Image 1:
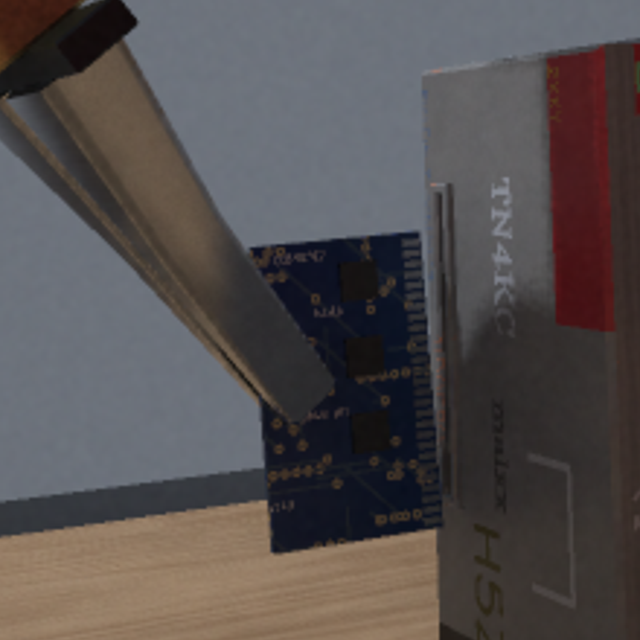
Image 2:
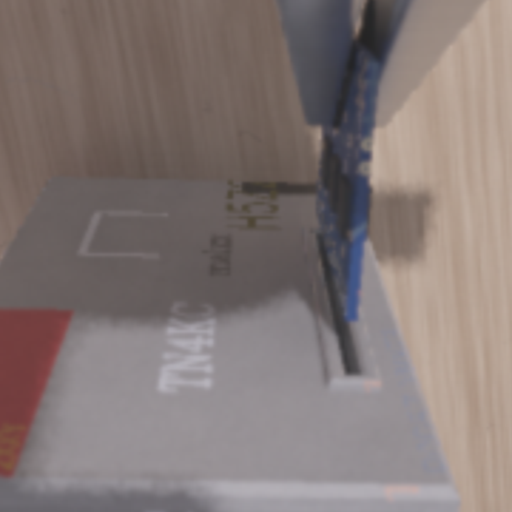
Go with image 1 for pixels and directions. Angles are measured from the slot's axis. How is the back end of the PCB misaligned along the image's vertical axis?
Tilted down
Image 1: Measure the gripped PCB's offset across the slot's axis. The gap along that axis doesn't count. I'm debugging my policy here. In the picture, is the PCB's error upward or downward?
Downward
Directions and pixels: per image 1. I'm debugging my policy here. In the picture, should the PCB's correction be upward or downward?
Upward
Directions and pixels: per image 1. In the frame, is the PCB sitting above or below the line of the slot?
Below
